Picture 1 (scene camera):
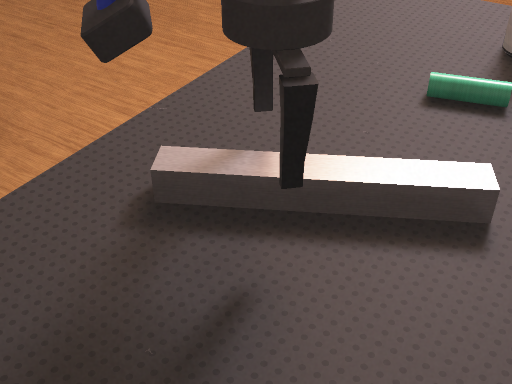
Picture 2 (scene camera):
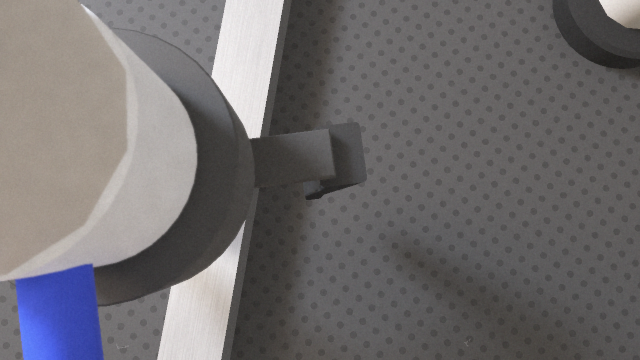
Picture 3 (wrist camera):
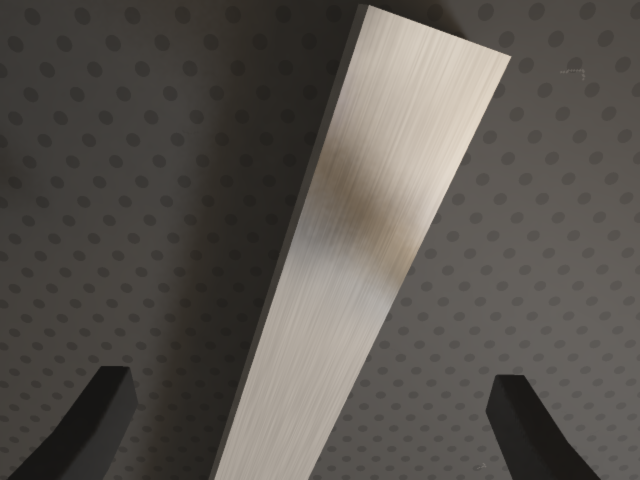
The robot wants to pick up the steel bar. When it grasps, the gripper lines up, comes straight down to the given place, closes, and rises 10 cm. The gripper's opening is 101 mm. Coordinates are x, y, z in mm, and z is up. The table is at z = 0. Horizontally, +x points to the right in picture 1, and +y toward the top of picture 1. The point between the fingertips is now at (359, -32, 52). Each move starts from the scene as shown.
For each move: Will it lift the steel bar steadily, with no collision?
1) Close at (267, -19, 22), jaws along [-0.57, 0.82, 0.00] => No.
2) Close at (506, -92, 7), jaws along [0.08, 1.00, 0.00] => No.
